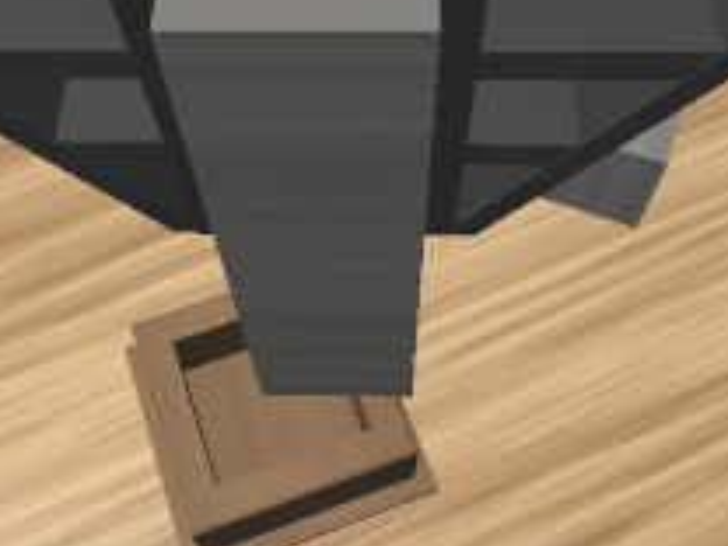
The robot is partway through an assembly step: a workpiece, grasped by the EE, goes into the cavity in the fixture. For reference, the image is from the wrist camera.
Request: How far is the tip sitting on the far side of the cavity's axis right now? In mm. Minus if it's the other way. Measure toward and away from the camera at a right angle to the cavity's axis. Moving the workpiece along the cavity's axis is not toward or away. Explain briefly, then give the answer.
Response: Tip at (339, 326), cavity at (269, 384)
Gap along the axis ≈ 4.1 mm
Pushed straight in, it lands at (339, 342)
Its miss has a component of 33.7 px further from the camera
Scale that way ≈ 9.26 px/mm
Offset = 33.7 / 9.26 = 3.6 mm
Answer: 3.6
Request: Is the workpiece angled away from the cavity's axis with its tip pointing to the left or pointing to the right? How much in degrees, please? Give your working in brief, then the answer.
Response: Tip at (339, 326)
30 mm back along its center line: (324, 164)
If it were straight, that would be at (333, 161)
The difference has a component of 10.3 px to the left
At about 13.67 px/mm, that's 10.3 / 13.67 = 0.8 mm
Its top leans asin(0.8 / 30) = 2° that way, so its tip points to the right
Answer: right, 2°
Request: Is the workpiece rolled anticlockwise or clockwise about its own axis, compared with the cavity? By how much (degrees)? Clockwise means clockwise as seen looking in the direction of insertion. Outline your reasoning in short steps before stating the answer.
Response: Across its tip, its midline runs from (267, 325) to (411, 327)
Matched to the cavity, that would run from (270, 350) to (406, 302)
So it's rolled about 22° clockwise
Answer: clockwise, 22°
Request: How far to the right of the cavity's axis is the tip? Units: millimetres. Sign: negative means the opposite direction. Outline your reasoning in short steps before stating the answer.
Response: Tip at (339, 326), cavity at (269, 384)
Gap along the axis ≈ 4.1 mm
Pushed straight in, it lands at (339, 342)
Its miss has a component of 74.2 px to the right
Scale that way ≈ 9.89 px/mm
Offset = 74.2 / 9.89 = 7.5 mm
Answer: 7.5
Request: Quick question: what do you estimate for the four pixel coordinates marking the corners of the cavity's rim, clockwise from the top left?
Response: (172, 341), (318, 292), (372, 429), (216, 487)
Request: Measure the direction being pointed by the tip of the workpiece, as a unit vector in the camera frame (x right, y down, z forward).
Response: [0.02, 0.49, 0.87]
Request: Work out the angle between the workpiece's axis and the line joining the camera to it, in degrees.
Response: 23°
